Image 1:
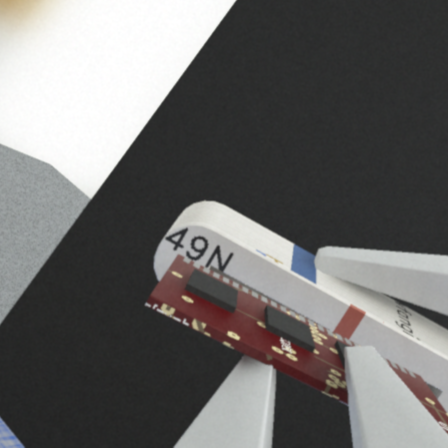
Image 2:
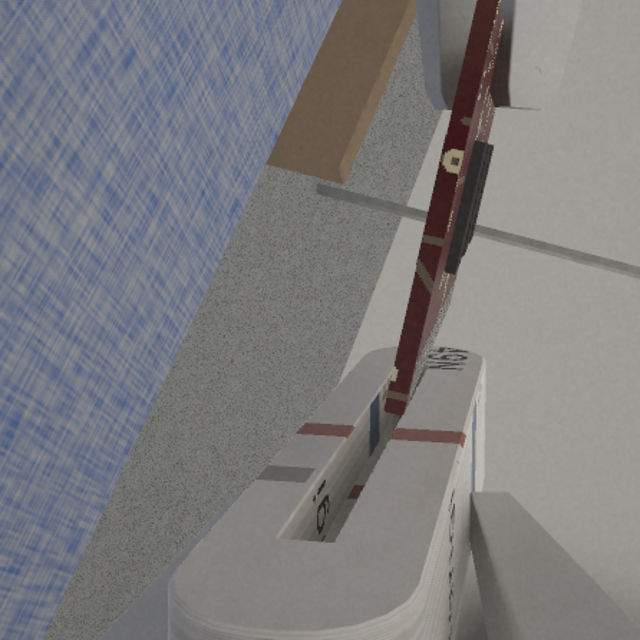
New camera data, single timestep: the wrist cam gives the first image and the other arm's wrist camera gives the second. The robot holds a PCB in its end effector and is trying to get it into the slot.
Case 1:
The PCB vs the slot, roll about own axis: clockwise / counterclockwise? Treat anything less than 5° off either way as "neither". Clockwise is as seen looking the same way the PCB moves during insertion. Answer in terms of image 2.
neither

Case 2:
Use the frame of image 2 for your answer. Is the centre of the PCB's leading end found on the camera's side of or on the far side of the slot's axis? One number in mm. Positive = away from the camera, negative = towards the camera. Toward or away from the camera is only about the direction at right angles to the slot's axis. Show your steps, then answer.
Image 2: leading end at x=425, y=344, slot at x=375, y=424
Image 1: leading end at x=300, y=319, slot at x=325, y=338
Let g be the gap along the axis, d the offset away from image 2's camera, and s the offset to the right in image 2
s ≈ 5.0 mm
In image 2 it looks 8.3 mm out along the axis: 0.96 g + 0.29 d - 0.01 s = 8.3
In image 1 it looks -4.6 mm across the axis (right is positive): -0.92 d + 0.39 s = -4.6
Solving: g = 6.5 mm, d = 7.1 mm
=> 7.1

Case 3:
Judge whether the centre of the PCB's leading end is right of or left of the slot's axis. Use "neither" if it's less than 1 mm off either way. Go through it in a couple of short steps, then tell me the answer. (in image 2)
Leading end at x=425, y=344, slot at x=375, y=424
Gap along the axis ≈ 6.6 mm
Pushed straight in, it lands at x=424, y=405
Its miss has a component of 48.4 px right
Scale that way ≈ 9.76 px/mm
Offset = 48.4 / 9.76 = 5.0 mm
=> Right

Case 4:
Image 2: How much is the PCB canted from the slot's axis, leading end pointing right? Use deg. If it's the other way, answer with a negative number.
-12

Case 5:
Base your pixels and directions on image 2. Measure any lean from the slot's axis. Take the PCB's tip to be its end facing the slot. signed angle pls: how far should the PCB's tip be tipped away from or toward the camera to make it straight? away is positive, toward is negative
-2°

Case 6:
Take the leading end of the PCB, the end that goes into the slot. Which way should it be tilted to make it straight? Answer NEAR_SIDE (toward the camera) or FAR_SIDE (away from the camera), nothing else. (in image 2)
NEAR_SIDE

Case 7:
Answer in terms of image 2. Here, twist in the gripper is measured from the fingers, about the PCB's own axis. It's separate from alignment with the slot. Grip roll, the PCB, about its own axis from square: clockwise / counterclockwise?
Clockwise
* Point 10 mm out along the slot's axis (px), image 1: x=325, y=363
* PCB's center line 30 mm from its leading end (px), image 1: x=315, y=376
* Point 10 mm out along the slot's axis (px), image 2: x=376, y=324
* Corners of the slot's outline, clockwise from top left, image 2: x=398, y=361, x=429, y=363, x=333, y=541, x=278, y=537
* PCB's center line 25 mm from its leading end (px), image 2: x=479, y=112
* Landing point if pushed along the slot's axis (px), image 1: x=301, y=305

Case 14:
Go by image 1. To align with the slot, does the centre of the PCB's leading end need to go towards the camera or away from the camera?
Away

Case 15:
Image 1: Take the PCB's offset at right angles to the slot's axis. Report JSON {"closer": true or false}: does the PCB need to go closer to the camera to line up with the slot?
{"closer": false}

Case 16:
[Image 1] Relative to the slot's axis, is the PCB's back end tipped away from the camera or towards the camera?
Towards

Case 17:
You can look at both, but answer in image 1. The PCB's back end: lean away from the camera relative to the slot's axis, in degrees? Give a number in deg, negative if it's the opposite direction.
-11
